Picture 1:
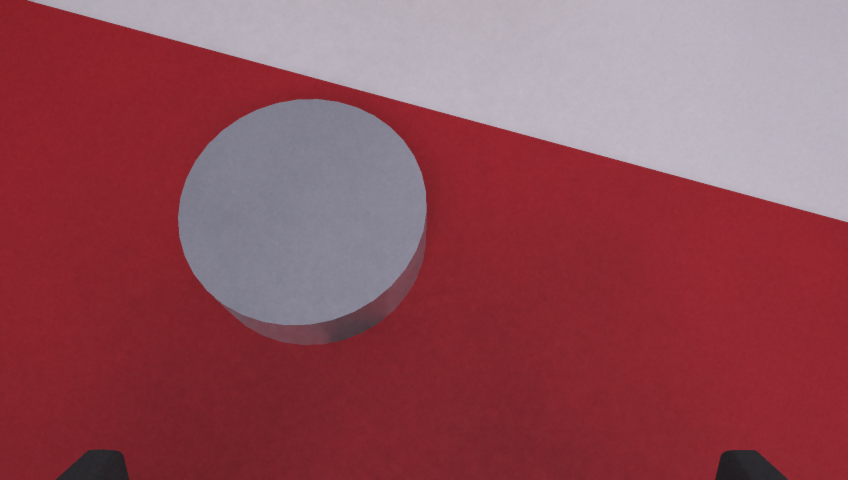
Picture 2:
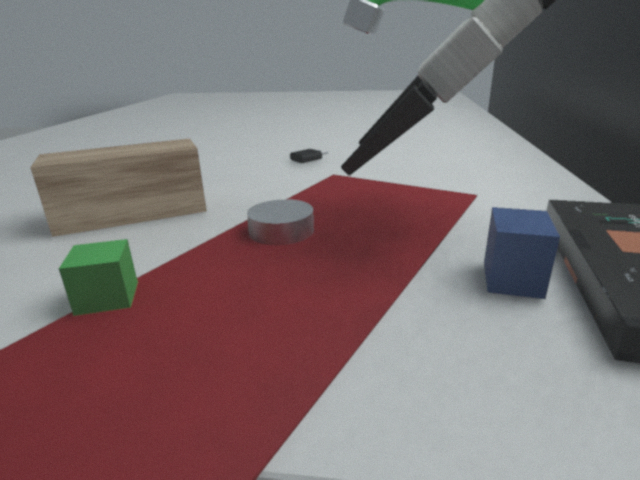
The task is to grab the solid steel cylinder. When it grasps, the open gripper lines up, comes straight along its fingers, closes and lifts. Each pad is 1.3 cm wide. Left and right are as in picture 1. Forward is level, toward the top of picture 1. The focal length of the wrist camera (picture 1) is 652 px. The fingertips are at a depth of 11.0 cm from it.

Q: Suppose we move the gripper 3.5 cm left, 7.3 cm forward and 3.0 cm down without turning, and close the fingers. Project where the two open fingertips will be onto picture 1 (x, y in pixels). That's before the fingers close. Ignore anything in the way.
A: (85, 171) and (478, 171)

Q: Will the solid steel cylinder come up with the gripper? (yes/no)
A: no

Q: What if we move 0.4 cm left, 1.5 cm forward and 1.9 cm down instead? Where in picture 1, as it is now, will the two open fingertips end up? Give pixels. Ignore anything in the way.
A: (161, 399) and (645, 399)

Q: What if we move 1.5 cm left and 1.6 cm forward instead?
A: (57, 378) and (616, 378)

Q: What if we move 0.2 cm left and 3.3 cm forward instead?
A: (144, 286) and (675, 286)
